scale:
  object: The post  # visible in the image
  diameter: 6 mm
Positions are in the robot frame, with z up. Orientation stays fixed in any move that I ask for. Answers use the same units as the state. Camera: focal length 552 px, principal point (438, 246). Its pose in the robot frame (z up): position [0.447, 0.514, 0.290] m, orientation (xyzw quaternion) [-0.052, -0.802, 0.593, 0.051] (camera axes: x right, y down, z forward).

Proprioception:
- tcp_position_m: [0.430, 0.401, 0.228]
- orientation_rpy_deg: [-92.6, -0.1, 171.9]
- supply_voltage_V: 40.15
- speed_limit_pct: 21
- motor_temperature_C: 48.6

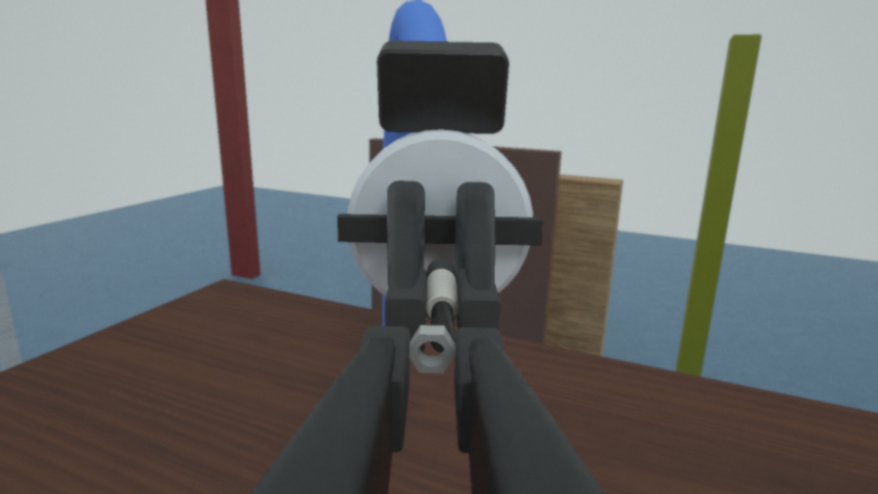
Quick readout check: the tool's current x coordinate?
0.430
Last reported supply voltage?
40.15 V
